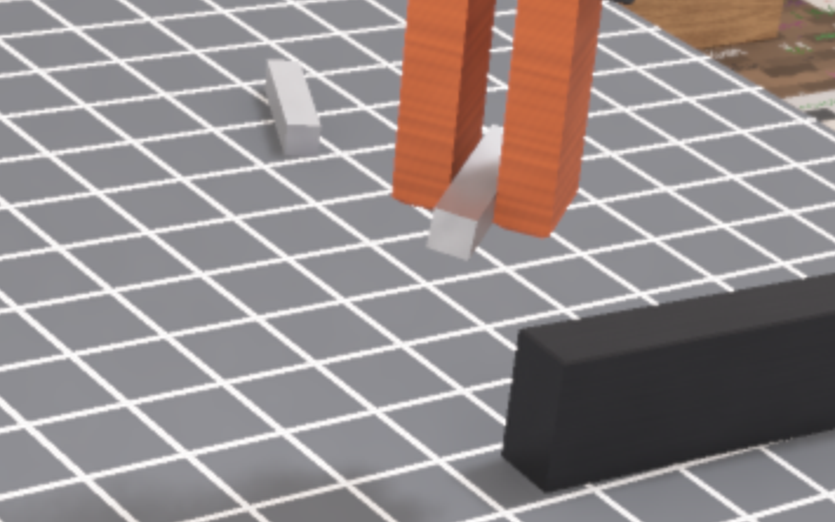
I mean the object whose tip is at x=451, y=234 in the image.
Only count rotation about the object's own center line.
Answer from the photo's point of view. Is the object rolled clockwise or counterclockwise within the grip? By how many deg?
clockwise, 5°
